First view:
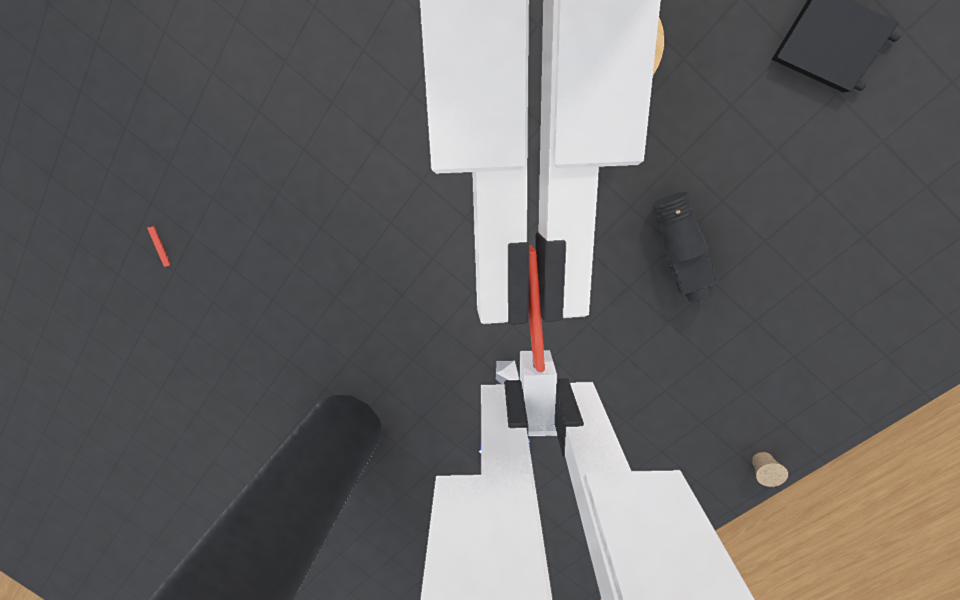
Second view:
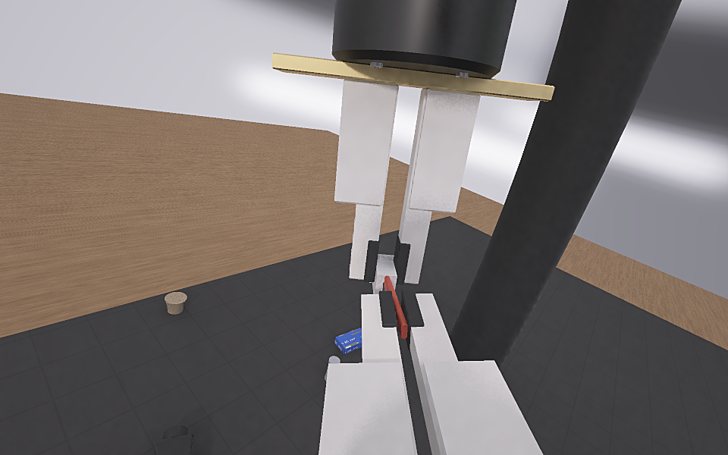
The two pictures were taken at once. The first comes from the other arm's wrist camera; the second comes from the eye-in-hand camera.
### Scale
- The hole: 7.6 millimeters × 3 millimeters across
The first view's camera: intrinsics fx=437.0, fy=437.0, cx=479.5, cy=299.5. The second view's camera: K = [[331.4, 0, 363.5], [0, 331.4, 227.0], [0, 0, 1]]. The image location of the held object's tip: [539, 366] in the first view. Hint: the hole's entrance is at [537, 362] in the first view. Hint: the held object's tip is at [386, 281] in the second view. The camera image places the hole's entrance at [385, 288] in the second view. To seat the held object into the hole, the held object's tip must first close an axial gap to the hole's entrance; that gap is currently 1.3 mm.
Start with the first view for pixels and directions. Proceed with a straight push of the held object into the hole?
Not yet. Swing the held object's back end 6 degrees to the right, pivoting on its tip. Twist it 6 degrees clockwise, as seen from its back end. Shift the held object 0.5 mm to the left and 4.4 mm further from the camera. Then slide it straight in.
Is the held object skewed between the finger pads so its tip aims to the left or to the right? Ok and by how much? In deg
6 degrees right
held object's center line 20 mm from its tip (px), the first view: [534, 309]
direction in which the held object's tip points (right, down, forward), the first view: [0.12, 0.91, 0.39]
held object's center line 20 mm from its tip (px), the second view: [394, 304]
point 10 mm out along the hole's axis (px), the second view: [387, 298]
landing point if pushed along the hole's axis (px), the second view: [386, 280]
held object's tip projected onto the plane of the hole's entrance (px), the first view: [539, 370]
